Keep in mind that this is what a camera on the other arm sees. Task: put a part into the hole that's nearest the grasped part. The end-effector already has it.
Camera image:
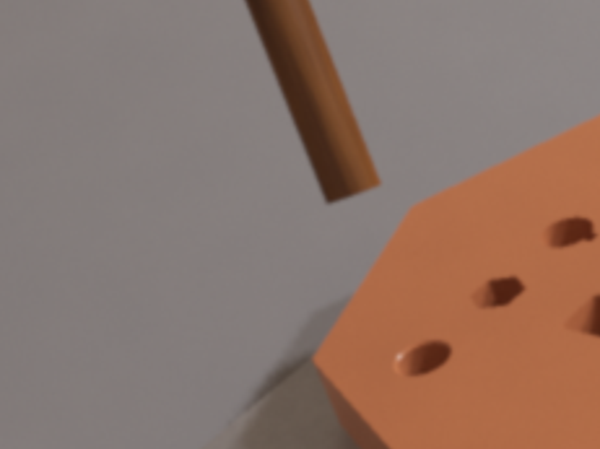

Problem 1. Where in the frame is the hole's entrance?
(422, 357)

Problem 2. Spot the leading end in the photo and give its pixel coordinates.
(354, 194)

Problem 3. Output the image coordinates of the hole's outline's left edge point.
(396, 367)

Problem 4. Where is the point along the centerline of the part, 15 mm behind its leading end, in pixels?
(312, 89)

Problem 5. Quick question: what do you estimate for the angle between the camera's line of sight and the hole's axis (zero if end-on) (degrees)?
59

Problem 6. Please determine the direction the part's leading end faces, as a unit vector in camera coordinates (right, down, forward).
[0.33, 0.92, 0.21]

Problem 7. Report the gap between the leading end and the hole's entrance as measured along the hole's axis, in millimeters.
31.7

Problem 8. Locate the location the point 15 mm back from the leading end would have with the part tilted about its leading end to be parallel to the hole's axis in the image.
(316, 96)

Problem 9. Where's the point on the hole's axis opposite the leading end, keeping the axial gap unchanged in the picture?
(353, 177)

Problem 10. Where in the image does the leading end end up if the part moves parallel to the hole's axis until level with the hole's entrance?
(425, 376)

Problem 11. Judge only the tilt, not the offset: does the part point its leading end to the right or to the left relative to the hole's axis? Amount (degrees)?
1 degree right

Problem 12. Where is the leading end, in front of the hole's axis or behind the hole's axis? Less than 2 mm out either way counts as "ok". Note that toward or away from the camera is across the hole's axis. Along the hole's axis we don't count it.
in front

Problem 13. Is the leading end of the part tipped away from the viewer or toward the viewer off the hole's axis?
toward

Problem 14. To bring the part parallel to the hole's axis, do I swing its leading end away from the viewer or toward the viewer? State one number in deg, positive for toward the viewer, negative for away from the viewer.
-23

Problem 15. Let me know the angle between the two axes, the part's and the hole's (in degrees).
23
